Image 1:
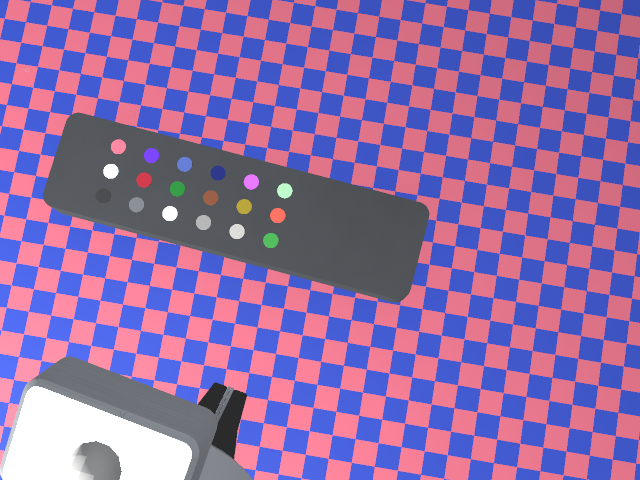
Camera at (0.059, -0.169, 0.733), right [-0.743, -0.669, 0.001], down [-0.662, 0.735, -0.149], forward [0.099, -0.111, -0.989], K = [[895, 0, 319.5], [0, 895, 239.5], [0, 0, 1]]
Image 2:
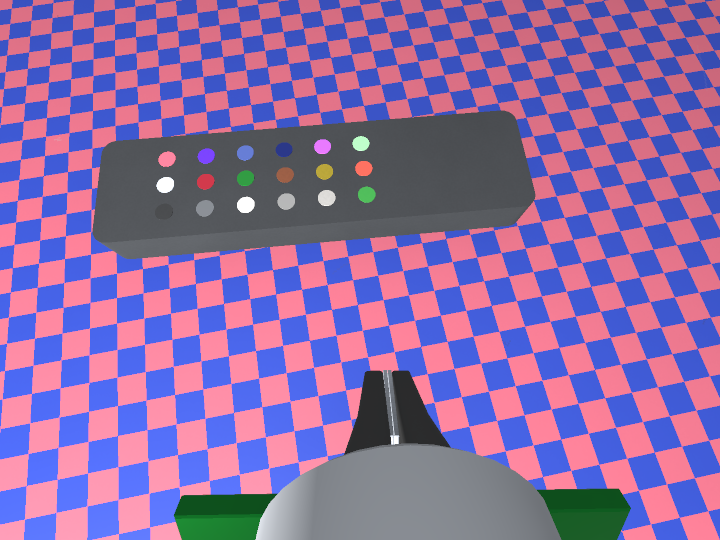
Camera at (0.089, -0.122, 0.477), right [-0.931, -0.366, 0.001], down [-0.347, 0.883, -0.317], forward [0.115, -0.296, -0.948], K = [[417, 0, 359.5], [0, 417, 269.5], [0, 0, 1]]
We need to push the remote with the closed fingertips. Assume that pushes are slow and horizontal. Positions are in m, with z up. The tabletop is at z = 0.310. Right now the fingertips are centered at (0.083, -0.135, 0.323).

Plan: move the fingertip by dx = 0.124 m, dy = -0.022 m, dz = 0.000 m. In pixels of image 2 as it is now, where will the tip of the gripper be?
(120, 214)

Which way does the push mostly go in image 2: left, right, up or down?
left

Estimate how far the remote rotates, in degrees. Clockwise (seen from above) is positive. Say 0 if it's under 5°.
9

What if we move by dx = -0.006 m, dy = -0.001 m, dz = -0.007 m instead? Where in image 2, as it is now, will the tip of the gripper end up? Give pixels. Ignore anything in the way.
(400, 385)

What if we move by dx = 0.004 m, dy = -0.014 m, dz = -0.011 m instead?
(388, 345)
